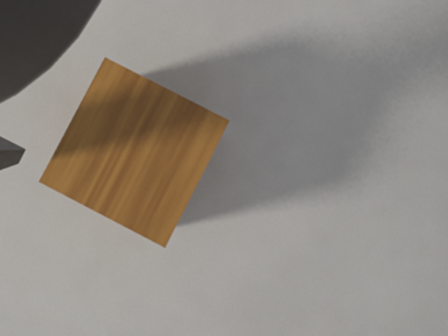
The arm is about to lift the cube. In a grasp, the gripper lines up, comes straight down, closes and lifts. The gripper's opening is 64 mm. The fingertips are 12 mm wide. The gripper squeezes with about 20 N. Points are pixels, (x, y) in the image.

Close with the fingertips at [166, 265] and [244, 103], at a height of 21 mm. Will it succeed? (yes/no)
yes
